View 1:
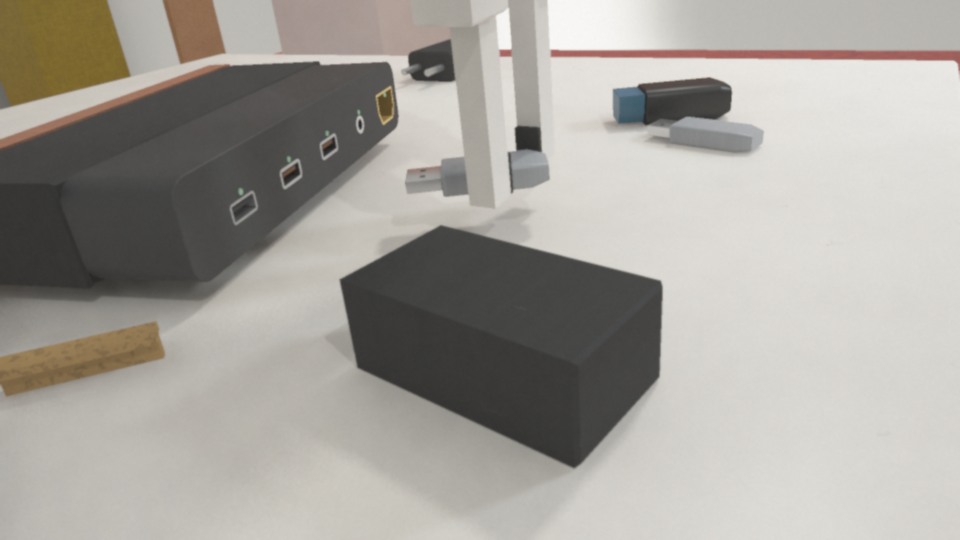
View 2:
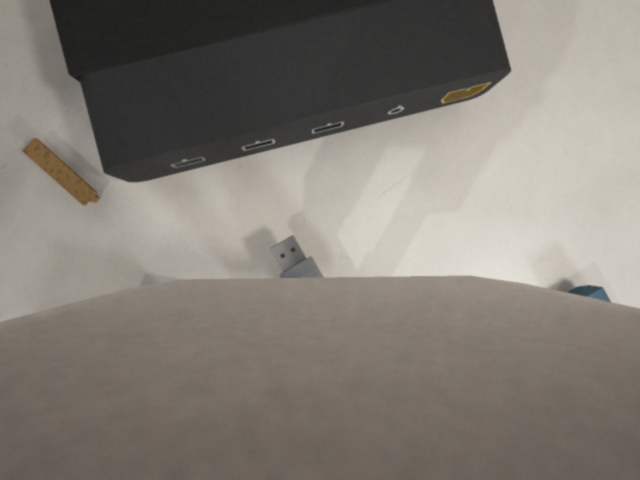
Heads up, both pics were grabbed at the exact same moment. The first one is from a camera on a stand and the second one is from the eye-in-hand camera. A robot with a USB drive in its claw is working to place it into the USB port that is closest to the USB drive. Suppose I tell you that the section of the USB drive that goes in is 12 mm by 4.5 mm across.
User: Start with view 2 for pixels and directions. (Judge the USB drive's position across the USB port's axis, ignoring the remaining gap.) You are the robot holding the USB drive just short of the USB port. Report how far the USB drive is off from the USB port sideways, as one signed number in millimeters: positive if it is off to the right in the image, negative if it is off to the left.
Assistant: -1 mm
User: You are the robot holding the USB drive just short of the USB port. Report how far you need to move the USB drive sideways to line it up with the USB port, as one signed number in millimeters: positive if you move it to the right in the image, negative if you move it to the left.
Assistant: +1 mm
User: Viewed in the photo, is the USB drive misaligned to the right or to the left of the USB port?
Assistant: Left
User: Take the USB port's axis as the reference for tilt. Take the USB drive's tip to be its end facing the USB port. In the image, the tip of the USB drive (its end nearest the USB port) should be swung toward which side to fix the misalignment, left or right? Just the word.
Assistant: right
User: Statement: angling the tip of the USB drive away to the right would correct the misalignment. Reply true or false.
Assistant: true
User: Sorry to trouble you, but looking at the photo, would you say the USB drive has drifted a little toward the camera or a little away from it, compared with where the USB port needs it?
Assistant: away
